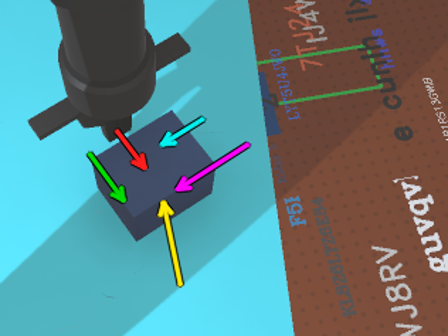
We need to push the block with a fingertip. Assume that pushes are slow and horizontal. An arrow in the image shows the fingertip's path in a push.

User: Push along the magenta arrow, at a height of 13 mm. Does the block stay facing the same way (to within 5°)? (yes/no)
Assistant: no
